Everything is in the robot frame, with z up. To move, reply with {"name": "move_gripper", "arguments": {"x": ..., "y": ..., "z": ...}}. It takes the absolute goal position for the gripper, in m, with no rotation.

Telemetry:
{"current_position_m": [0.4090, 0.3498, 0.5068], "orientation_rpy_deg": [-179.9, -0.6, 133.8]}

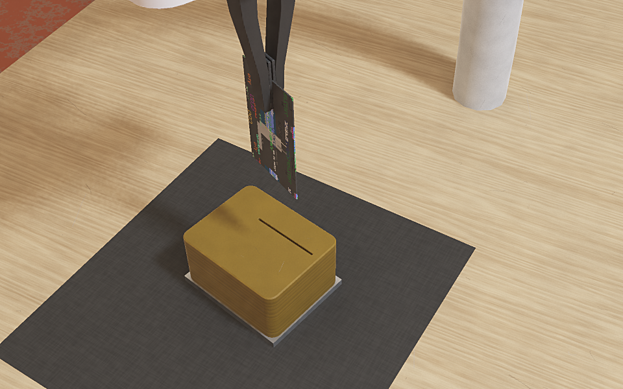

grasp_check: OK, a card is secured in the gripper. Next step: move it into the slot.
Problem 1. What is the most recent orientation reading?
[-179.9, -0.6, 133.8]

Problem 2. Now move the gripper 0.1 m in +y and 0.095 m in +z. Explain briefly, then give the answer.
Now at [0.4090, 0.3498, 0.5068]
Move by [0.0000, 0.1000, 0.0950]
x: 0.4090 + 0.0000 = 0.4090
y: 0.3498 + 0.1000 = 0.4498
z: 0.5068 + 0.0950 = 0.6018
Answer: {"name": "move_gripper", "arguments": {"x": 0.4090, "y": 0.4498, "z": 0.6018}}

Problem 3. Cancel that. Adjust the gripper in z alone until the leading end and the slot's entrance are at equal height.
{"name": "move_gripper", "arguments": {"x": 0.4090, "y": 0.3498, "z": 0.4434}}
